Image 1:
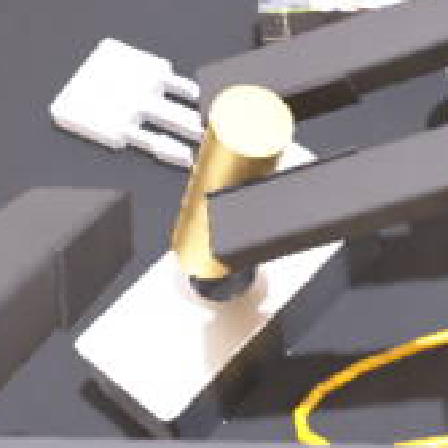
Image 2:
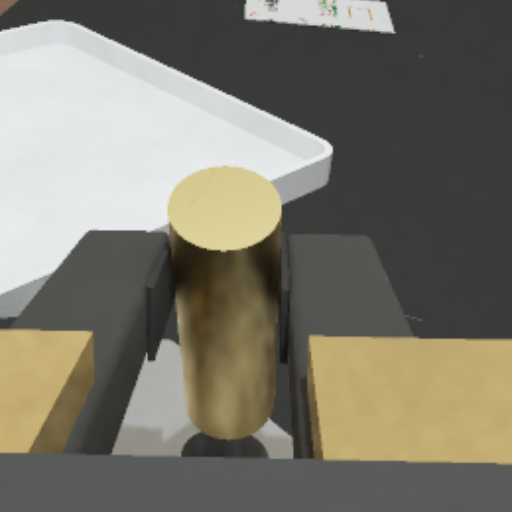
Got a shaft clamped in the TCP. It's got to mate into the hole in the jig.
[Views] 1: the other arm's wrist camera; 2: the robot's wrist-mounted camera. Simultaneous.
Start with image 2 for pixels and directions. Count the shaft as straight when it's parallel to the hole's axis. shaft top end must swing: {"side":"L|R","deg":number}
{"side":"R","deg":4}
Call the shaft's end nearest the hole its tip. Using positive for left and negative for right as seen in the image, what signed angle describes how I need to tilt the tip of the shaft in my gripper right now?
4°
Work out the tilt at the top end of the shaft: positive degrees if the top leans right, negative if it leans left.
-4°
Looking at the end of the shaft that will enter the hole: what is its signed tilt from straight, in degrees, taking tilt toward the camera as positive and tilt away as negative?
-19°
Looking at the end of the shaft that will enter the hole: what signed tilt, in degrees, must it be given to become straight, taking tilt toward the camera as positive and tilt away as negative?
19°
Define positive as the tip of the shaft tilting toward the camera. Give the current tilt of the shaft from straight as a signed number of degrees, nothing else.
-19
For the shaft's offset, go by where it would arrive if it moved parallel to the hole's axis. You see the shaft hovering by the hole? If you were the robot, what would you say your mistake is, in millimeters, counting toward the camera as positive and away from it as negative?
-2.0 mm
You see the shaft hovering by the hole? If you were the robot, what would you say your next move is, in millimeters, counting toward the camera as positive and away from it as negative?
+2.0 mm
